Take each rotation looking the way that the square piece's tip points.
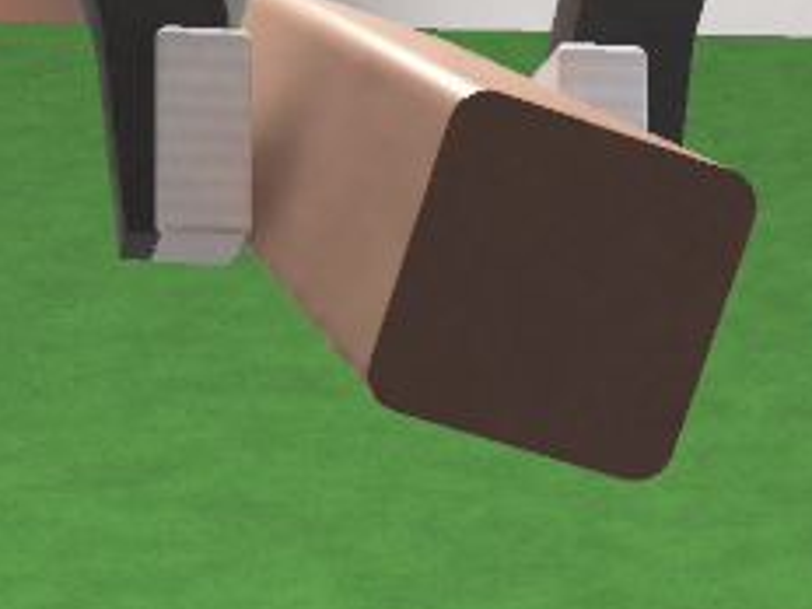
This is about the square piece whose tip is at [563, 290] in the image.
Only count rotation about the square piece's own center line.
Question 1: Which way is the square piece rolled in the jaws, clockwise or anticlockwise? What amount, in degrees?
16° anticlockwise
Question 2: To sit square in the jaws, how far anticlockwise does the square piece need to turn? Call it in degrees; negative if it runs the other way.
-16
